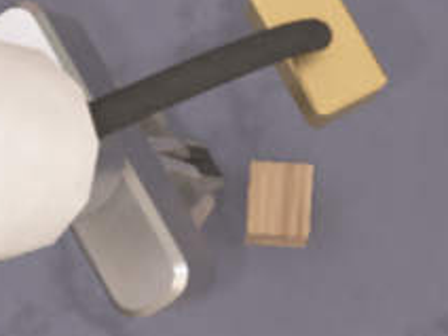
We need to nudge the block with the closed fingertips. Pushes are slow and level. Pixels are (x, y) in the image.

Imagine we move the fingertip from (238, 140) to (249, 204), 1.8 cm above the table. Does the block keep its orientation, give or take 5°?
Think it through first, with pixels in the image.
In the image, it goes mostly down.
The center of mass is at (278, 205).
The push's line passes left of the center of mass.
Pushing down, left of the center of mass, turns it counterclockwise.
Answer: No.
